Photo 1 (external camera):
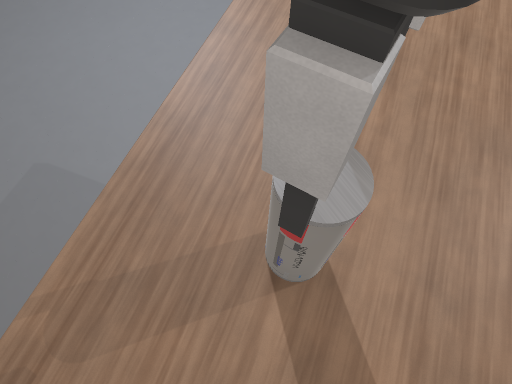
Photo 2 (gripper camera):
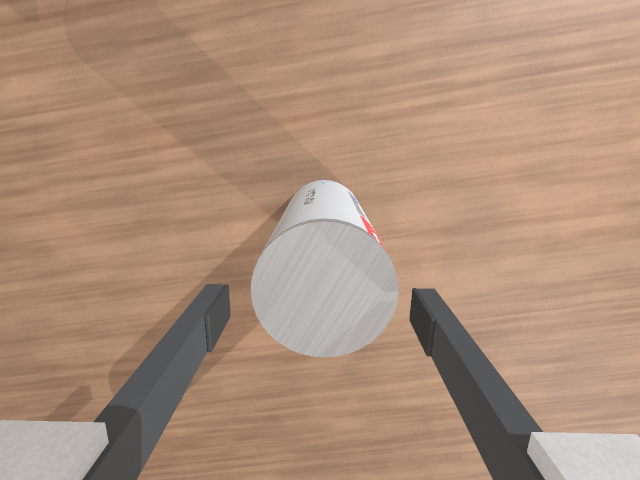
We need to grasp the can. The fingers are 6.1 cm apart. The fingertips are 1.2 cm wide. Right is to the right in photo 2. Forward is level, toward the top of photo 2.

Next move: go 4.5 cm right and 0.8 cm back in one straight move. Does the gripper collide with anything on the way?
No
